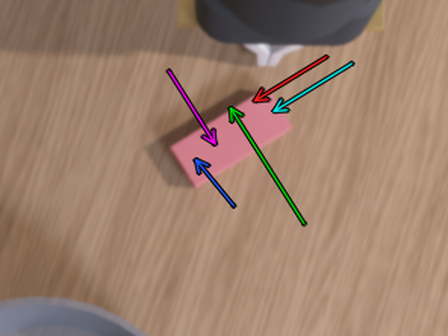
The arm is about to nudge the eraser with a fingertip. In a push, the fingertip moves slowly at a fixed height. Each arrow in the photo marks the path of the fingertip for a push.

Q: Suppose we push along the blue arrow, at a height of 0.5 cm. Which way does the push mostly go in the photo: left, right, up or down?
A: up

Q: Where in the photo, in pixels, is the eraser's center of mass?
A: [231, 138]

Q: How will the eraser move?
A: It slides, and turns clockwise by about 35° (seen from above).
